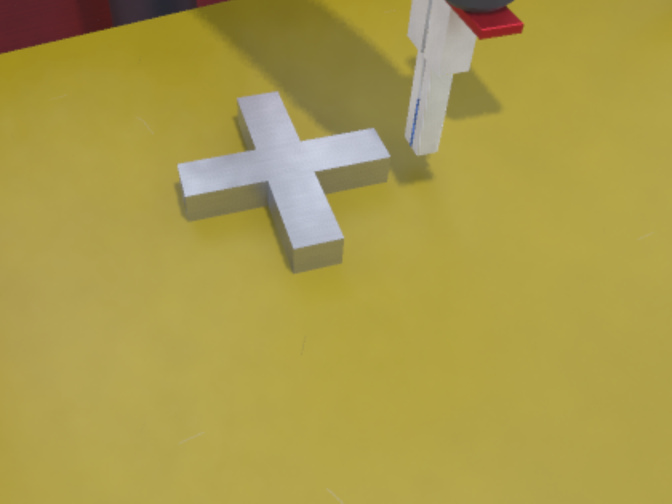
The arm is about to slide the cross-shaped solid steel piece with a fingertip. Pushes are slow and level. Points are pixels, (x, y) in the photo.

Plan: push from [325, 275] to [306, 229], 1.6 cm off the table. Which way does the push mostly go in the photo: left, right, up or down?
up

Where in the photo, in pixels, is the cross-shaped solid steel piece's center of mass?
[284, 173]

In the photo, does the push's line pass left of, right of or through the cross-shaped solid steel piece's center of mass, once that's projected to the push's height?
Through it

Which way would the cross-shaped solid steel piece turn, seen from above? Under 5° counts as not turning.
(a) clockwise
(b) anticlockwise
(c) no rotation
c
